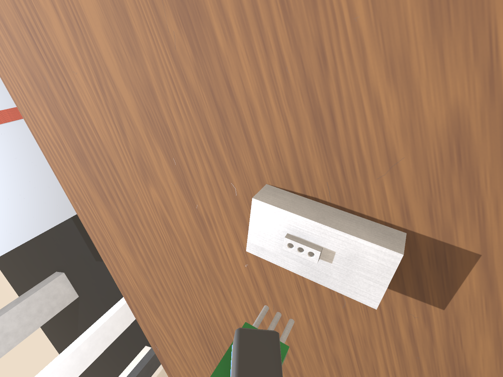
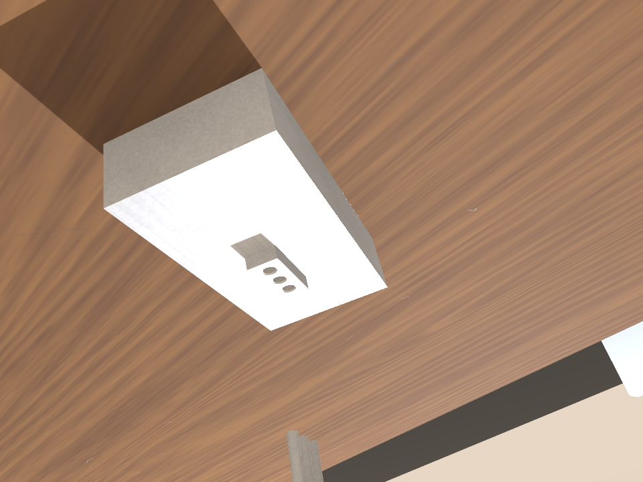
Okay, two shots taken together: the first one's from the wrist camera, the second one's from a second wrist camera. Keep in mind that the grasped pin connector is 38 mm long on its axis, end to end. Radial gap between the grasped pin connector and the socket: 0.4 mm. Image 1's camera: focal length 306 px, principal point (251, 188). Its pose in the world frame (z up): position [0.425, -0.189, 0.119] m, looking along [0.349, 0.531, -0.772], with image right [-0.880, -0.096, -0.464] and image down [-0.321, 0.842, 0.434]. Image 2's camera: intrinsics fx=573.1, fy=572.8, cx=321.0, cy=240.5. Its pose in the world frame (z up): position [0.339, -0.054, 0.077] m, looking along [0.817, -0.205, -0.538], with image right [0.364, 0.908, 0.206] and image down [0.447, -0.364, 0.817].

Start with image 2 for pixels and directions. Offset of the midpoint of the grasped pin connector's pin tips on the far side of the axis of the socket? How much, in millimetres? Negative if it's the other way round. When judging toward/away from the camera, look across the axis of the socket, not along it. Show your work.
Image 2: tip at (302, 436), socket at (279, 280)
Image 1: tip at (279, 314), socket at (300, 250)
Let g be the gap along the axis, d the offset away from image 2's camera, and s the offset to the right in image 2
s ≈ -1.4 mm
In image 2 it looks 29.2 mm out along the axis: 0.87 g + 0.49 d = 29.2
In image 1 it looks 4.6 mm across the axis (right is positive): -0.99 d - 0.15 s = 4.6
Solving: g = 36.1 mm, d = -4.4 mm
So: -4.4

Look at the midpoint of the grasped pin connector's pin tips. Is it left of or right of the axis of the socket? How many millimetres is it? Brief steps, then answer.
Tip at (302, 436), socket at (279, 280)
Gap along the axis ≈ 36.1 mm
Pushed straight in, it lands at (271, 271)
Its miss has a component of 6.4 px left
Scale that way ≈ 4.52 px/mm
Offset = 6.4 / 4.52 = 1.4 mm
So: 1.4 mm left
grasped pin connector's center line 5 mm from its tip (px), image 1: (273, 324)
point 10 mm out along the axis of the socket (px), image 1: (293, 263)
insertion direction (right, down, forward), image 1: [0.46, -0.43, 0.77]
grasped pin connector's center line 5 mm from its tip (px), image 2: (306, 465)
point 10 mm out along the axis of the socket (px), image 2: (287, 319)
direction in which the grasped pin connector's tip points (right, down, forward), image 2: [-0.16, -0.83, 0.53]
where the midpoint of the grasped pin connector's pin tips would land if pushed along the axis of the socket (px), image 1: (310, 254)
